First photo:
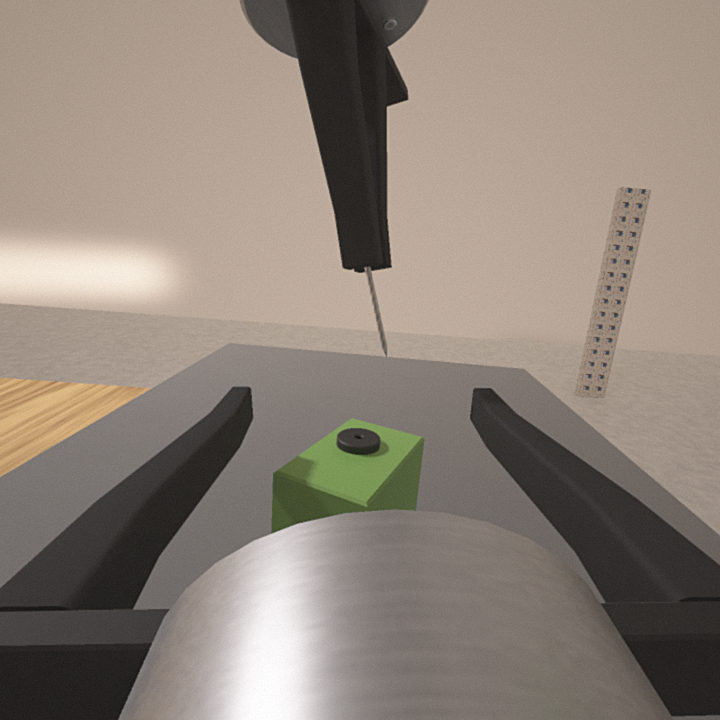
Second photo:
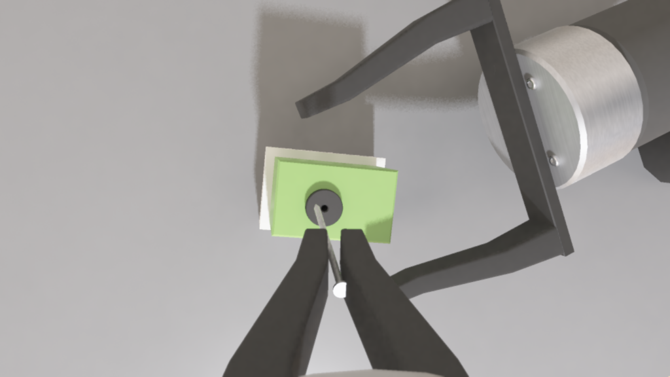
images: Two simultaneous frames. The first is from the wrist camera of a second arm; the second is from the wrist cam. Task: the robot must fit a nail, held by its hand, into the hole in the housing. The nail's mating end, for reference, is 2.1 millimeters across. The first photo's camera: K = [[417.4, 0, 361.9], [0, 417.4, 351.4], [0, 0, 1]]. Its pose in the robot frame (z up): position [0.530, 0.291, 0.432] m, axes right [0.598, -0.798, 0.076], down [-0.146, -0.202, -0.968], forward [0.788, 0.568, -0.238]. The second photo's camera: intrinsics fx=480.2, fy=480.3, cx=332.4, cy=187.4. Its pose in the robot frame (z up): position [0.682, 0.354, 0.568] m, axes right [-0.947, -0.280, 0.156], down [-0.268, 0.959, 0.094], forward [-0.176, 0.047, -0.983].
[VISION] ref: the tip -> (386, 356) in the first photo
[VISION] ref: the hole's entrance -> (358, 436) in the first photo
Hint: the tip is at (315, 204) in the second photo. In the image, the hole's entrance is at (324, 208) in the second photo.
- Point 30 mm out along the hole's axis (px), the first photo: (365, 358)
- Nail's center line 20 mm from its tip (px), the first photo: (375, 302)
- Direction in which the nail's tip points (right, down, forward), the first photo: [0.22, 0.97, 0.14]
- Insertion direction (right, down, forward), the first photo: [-0.08, 0.97, 0.24]
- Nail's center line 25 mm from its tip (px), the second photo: (326, 237)
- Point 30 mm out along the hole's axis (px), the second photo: (336, 219)
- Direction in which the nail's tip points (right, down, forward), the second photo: [-0.16, -0.39, 0.91]
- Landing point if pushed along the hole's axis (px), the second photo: (307, 195)
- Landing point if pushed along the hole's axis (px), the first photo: (379, 432)
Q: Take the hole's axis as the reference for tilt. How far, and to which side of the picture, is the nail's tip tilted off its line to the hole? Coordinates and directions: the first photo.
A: 17° to the right
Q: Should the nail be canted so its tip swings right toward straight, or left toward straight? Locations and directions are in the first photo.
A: Left
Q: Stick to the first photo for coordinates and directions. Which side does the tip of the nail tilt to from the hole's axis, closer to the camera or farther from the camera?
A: Closer
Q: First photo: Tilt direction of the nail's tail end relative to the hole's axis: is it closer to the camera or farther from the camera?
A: Farther
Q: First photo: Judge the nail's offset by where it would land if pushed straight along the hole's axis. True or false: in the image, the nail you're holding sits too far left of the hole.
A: False
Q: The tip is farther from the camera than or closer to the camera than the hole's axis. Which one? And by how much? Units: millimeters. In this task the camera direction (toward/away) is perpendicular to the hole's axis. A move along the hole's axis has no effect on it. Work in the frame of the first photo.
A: 5.5 mm farther
